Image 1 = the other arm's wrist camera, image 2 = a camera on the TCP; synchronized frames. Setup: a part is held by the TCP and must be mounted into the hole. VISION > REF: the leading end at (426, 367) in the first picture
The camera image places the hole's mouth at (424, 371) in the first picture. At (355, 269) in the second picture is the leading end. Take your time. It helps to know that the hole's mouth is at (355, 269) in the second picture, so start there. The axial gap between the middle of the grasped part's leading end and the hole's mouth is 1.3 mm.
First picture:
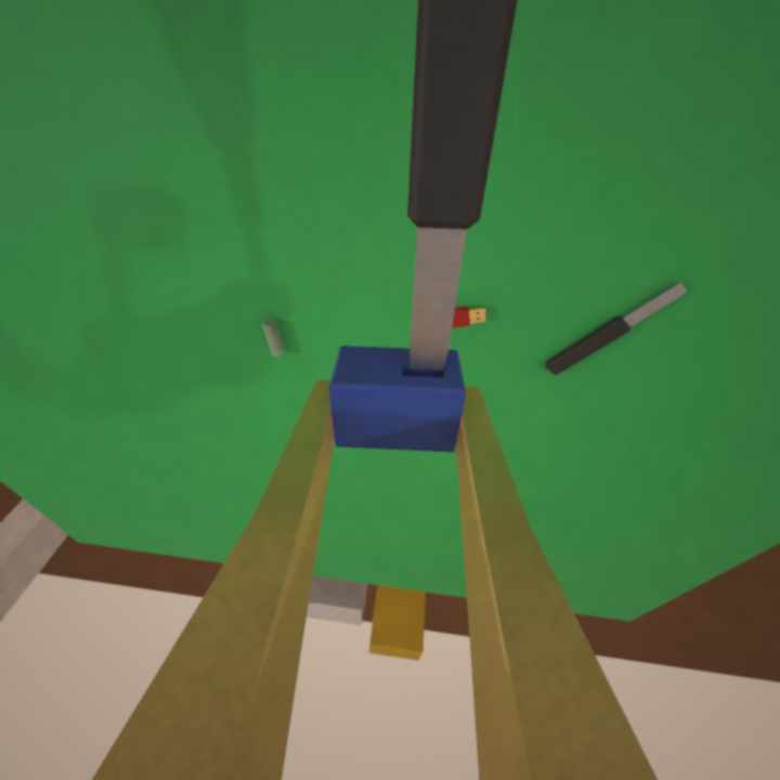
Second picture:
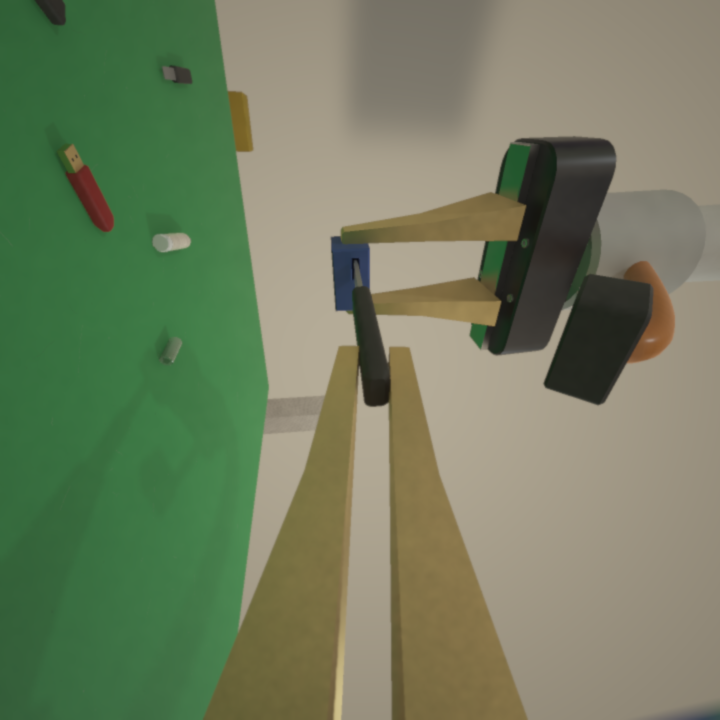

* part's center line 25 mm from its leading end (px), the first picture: (435, 283)
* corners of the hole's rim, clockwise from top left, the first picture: (402, 366), (445, 368), (446, 377), (402, 375)
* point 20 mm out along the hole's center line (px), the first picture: (430, 307)
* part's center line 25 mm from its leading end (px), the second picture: (358, 288)
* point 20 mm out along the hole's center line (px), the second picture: (358, 284)
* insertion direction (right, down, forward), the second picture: [-0.08, -0.60, 0.80]
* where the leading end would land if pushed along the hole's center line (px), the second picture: (355, 268)
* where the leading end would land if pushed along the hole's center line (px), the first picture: (426, 371)
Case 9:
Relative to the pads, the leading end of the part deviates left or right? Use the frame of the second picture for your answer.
left
